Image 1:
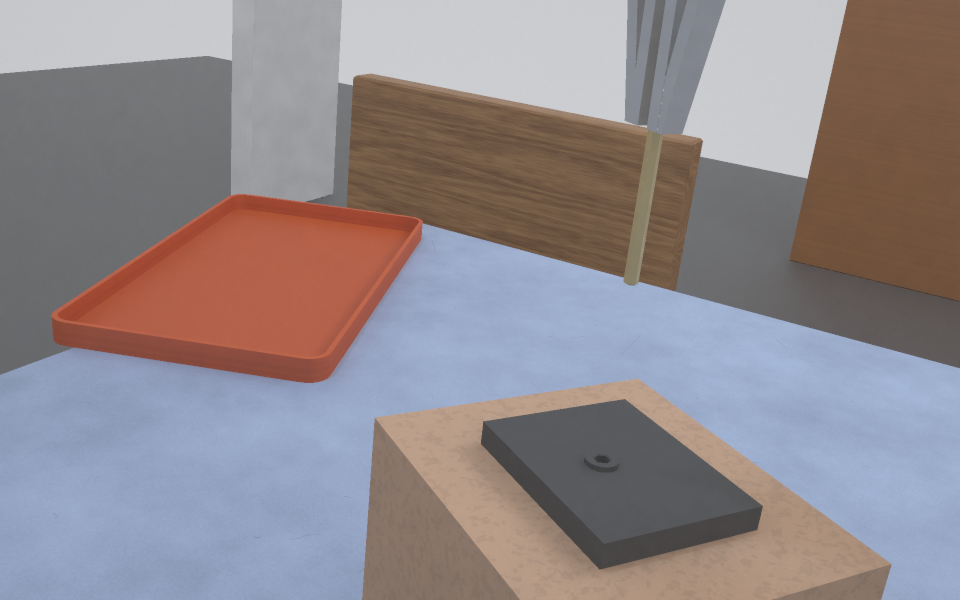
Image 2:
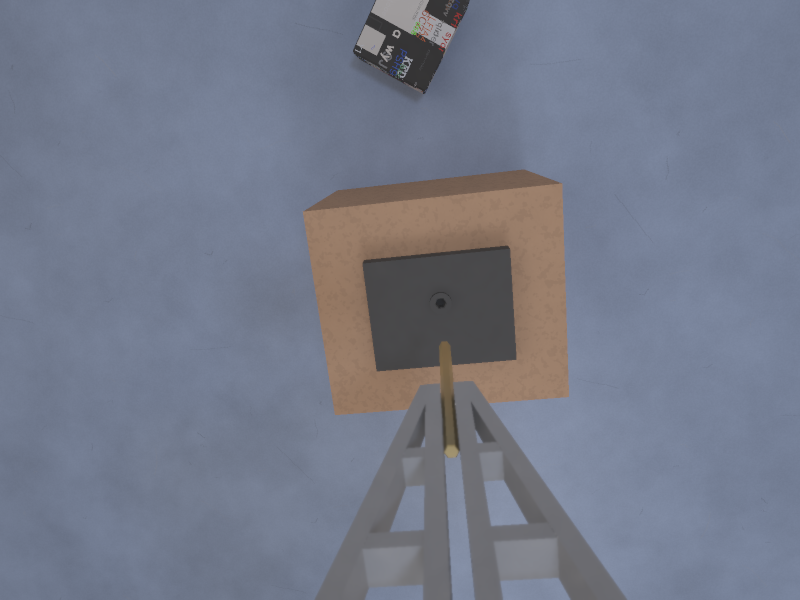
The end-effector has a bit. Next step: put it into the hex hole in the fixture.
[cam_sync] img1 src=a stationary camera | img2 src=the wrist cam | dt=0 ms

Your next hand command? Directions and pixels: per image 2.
It's lined up and straight, so slide it straight in.

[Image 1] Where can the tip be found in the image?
[630, 283]

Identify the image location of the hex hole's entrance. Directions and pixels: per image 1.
[602, 458]

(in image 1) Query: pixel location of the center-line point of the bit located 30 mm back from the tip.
[653, 143]

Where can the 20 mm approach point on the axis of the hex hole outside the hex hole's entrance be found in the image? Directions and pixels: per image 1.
[615, 378]

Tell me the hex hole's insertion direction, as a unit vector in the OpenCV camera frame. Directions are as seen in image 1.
[-0.10, 0.93, 0.36]

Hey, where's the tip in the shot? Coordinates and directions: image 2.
[444, 345]

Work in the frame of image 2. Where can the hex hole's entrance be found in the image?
[440, 303]

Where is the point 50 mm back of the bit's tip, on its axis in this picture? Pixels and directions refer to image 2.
[450, 433]

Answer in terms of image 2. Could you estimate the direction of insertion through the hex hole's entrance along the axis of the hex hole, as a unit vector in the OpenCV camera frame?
[0.06, -0.28, 0.96]

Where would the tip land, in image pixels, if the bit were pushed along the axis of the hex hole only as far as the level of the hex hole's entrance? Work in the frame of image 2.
[441, 303]

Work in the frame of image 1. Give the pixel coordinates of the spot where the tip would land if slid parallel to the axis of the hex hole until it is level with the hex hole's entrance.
[601, 457]
